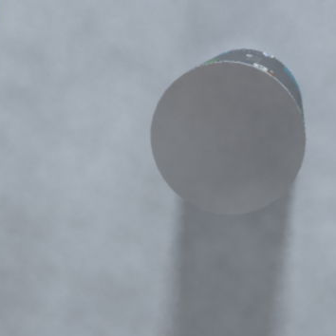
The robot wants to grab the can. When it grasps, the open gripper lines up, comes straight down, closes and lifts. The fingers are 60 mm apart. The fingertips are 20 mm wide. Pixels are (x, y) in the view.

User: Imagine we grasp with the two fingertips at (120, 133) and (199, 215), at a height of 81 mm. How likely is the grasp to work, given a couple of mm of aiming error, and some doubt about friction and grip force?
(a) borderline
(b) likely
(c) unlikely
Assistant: c
